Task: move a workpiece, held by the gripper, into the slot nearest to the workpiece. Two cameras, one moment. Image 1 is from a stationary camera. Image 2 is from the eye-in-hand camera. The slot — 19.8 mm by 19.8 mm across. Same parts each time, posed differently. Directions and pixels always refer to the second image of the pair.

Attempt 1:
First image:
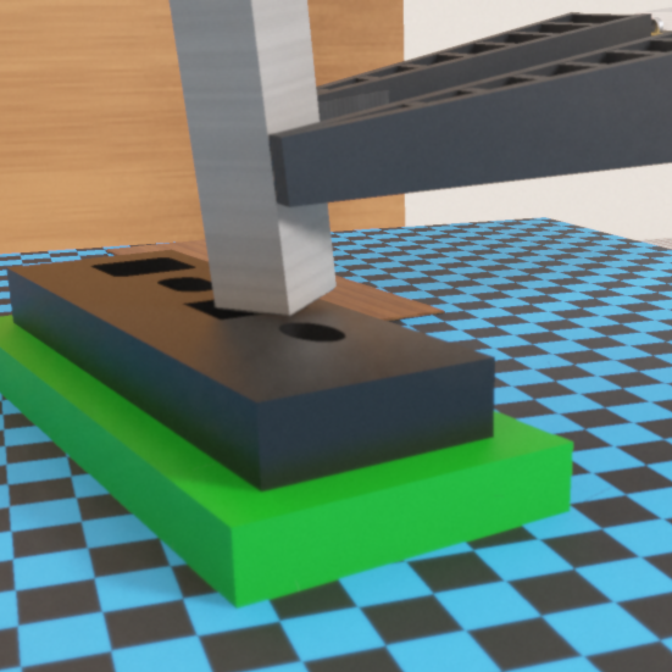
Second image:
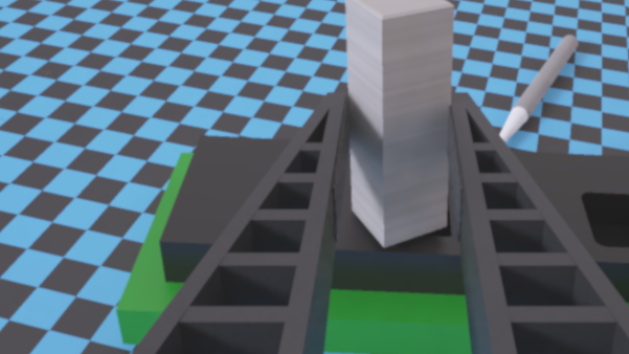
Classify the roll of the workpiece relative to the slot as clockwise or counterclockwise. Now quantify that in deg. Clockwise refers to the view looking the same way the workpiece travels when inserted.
29 degrees counterclockwise
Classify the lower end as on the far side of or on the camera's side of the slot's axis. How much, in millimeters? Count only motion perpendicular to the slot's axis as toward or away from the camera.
6 mm to the camera's side

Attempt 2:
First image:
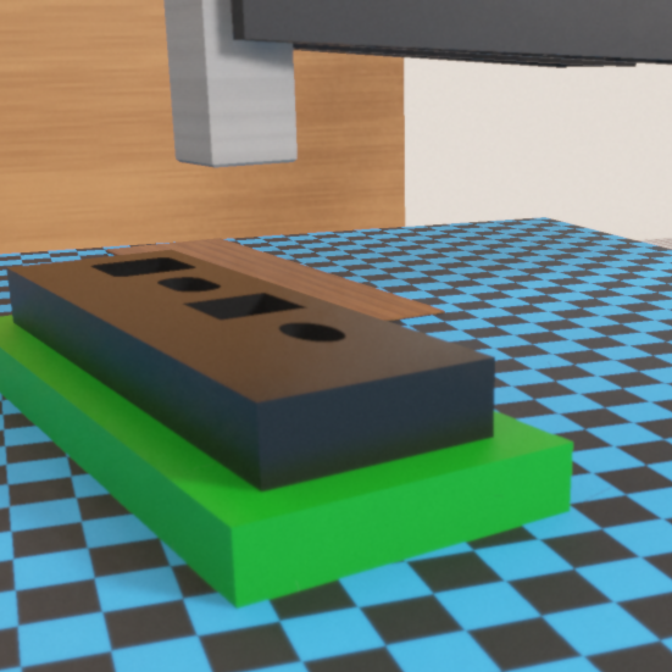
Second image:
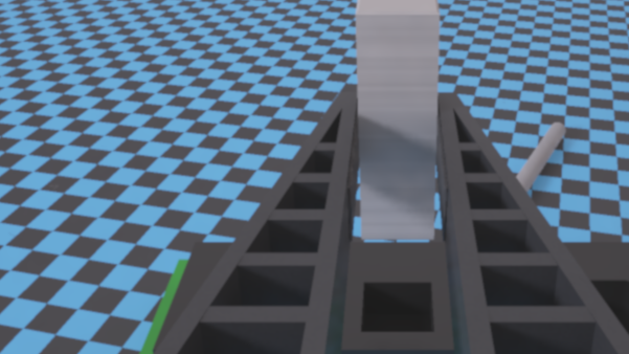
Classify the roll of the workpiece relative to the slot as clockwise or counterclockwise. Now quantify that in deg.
0 degrees
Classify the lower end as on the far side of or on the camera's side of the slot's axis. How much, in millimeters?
0 mm
